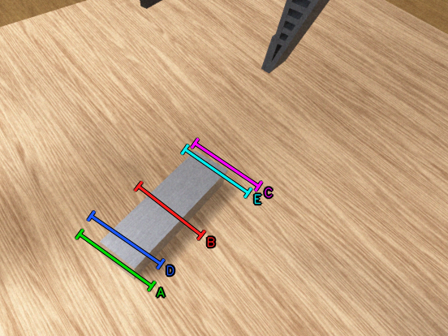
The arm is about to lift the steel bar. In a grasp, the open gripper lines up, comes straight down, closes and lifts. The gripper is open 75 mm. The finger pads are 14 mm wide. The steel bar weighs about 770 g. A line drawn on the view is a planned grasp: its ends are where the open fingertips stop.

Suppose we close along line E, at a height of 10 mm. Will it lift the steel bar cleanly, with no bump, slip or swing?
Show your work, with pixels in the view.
Open fingertips: (185, 149) and (247, 192)
Way in: clear.
The fingers overlap it by 11 mm from their tips.
Width at the pads: 35 mm
Once gripped, the pads press on it head-on.
Weight: about 770 g
Center of mass: (166, 210), 64 mm horizontally from the middle of where it's gripped
That's more twist than the pads can resist.
Answer: No
